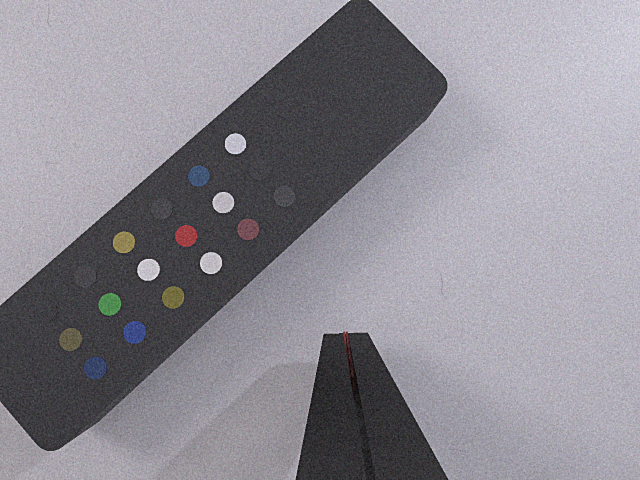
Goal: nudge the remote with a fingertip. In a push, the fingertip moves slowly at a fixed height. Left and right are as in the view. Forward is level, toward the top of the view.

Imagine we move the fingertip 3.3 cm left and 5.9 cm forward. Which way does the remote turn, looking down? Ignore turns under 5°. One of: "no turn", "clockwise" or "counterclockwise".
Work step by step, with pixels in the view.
The push goes from [345, 345] to [251, 177].
In the view, it goes mostly up.
The center of mass is at [221, 215].
The push's line passes right of the center of mass.
Pushing up, right of the center of mass, turns it counterclockwise.
Answer: counterclockwise

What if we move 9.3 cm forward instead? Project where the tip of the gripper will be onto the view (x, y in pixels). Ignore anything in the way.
[343, 85]
